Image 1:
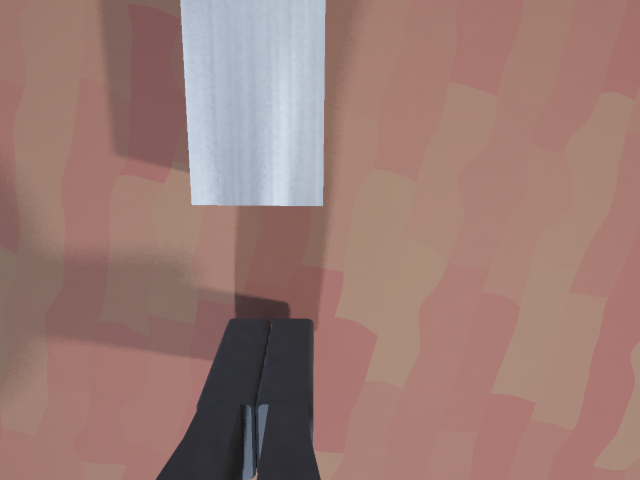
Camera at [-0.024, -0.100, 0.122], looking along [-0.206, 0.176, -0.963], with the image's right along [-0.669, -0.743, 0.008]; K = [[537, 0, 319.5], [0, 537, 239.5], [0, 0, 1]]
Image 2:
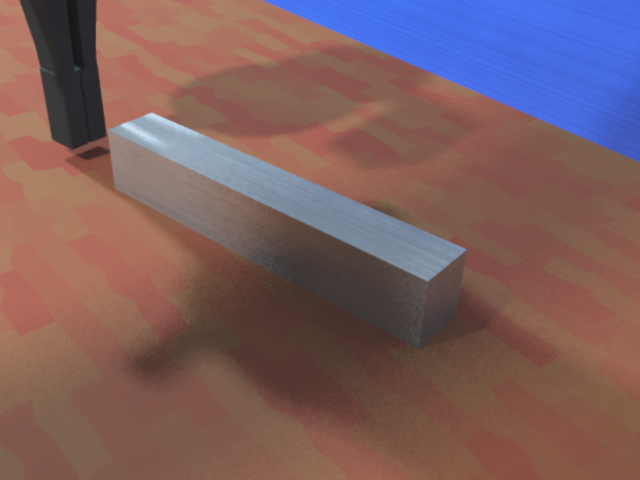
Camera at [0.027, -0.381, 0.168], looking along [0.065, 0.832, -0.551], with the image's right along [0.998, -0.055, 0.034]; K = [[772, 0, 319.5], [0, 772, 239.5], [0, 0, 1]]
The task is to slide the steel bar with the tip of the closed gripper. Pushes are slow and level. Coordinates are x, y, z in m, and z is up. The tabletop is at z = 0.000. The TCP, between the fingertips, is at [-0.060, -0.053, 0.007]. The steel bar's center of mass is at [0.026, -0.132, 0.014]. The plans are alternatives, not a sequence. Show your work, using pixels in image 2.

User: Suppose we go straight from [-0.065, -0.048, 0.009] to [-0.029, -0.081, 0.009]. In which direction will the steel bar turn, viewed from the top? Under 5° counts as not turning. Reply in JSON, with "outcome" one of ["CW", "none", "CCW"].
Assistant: Center of mass: [266, 214]
Path: [71, 130] to [139, 163]
The line of the push goes through the center of mass.
That leaves almost no lever to turn it.
Answer: {"outcome": "none"}

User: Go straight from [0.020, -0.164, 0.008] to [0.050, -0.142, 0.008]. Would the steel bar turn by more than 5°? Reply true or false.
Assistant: Center of mass: [266, 214]
Path: [248, 279] to [331, 242]
Looking along the push, its line passes 0.022 m right of the center of mass.
Pushing on the right turns it counterclockwise.
Answer: true

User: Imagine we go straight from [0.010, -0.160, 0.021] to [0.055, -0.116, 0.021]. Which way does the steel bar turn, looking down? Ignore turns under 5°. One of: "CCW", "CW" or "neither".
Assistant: Center of mass: [266, 214]
Path: [220, 241] to [340, 179]
Looking along the push, its line passes 0.009 m right of the center of mass.
Pushing on the right turns it counterclockwise.
Answer: CCW
